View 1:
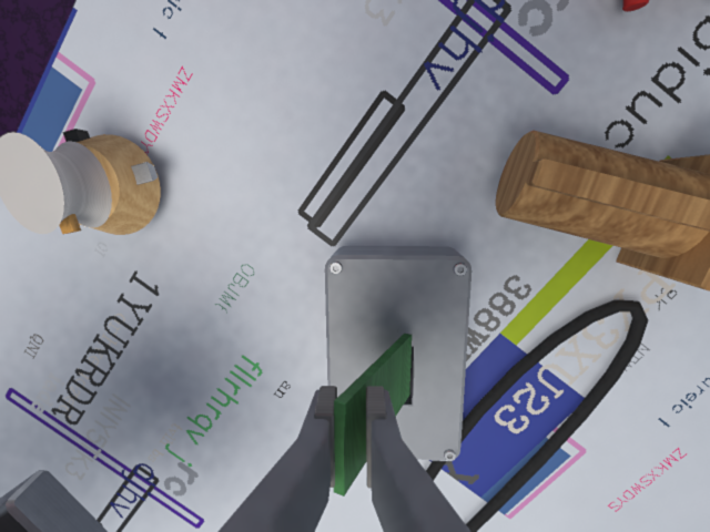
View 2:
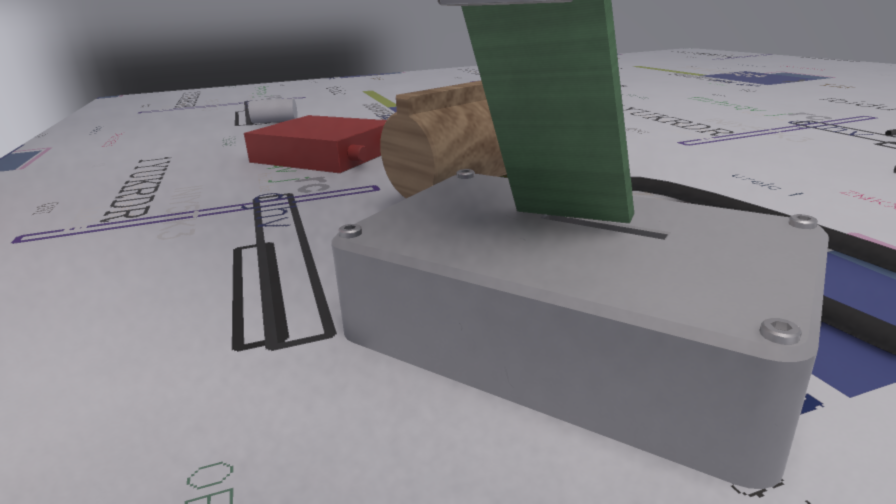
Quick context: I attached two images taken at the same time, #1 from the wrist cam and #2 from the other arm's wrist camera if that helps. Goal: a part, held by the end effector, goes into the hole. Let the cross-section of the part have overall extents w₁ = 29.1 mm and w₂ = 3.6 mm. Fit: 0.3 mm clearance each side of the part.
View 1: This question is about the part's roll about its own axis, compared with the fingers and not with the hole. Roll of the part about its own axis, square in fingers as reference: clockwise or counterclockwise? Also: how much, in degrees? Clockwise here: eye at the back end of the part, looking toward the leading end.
Clockwise, 1.4°
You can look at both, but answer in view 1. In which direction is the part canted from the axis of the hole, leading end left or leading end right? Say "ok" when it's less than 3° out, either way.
Right
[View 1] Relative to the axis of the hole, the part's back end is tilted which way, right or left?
Left
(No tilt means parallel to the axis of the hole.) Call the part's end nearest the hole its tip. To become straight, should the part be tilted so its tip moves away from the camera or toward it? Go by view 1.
It should be tilted so its tip moves toward the camera.
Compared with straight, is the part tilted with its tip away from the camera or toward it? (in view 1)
It's tilted with its tip away from the camera.
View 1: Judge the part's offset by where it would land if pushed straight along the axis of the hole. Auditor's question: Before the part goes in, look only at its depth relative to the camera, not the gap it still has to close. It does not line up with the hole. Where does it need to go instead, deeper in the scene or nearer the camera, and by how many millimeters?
Deeper in the scene, 7.3 mm
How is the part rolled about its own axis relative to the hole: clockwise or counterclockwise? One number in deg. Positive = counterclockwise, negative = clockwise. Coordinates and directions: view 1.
-0.3
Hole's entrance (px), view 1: (408, 376)
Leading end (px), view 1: (407, 364)
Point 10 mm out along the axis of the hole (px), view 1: (409, 388)
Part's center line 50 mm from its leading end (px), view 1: (362, 420)
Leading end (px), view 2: (572, 213)
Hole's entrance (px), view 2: (602, 224)
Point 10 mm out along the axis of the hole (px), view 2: (605, 185)
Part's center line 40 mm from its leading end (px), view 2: (542, 58)
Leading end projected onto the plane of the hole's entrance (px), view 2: (572, 221)
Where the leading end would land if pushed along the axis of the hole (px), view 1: (406, 362)
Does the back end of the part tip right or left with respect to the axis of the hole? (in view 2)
Left
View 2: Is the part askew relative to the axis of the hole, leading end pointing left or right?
Right
